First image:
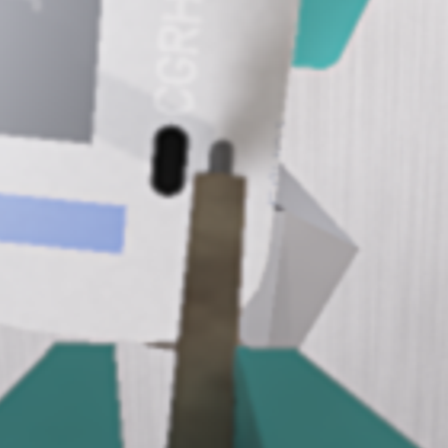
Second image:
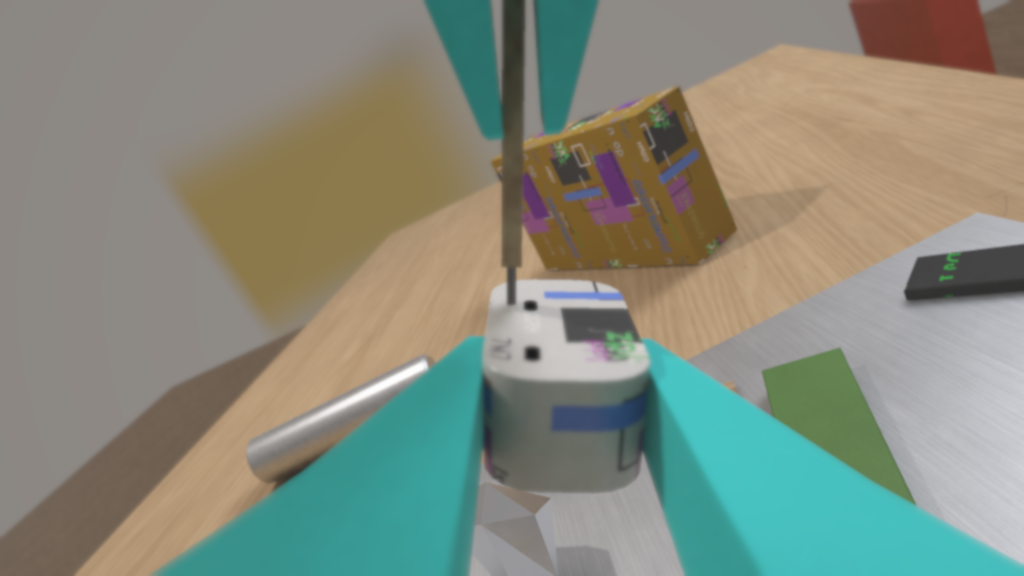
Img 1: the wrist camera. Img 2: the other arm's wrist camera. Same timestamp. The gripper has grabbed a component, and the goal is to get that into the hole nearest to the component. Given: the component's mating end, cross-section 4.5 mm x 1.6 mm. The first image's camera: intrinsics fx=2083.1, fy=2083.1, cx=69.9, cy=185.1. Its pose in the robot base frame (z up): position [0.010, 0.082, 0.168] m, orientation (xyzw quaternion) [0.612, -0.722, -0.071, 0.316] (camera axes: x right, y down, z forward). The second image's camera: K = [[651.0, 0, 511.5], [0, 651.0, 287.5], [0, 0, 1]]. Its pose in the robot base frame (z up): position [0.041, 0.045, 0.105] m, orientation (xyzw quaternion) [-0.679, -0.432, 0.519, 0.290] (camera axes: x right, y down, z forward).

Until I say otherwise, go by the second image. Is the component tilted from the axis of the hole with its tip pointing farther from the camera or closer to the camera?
farther

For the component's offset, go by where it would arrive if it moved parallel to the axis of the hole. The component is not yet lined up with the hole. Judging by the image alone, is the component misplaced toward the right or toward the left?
Toward the left

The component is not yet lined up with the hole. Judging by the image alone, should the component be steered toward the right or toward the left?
Toward the right

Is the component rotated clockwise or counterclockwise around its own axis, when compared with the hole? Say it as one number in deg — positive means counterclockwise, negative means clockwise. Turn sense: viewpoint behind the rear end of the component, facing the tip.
0
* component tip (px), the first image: (220, 170)
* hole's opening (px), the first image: (169, 161)
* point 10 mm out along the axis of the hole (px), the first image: (158, 251)
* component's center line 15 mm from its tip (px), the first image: (209, 306)
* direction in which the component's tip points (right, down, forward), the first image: [0.10, -0.49, 0.87]
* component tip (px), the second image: (511, 300)
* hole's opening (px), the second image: (530, 305)
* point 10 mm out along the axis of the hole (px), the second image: (531, 244)
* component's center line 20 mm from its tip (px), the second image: (512, 174)
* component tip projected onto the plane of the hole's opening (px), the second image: (511, 305)
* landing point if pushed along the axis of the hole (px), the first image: (220, 162)

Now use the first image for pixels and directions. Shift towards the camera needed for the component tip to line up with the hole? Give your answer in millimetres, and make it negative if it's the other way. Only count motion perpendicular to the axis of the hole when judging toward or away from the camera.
-0.3
